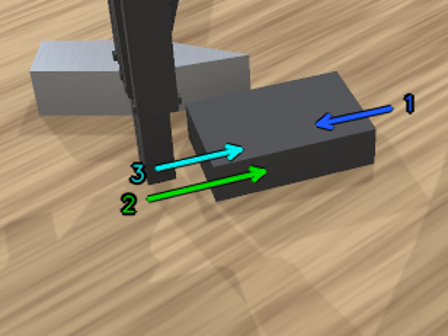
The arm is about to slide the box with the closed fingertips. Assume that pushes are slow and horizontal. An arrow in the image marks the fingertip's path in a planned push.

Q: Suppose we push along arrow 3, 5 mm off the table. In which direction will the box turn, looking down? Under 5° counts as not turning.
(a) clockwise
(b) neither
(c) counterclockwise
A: b
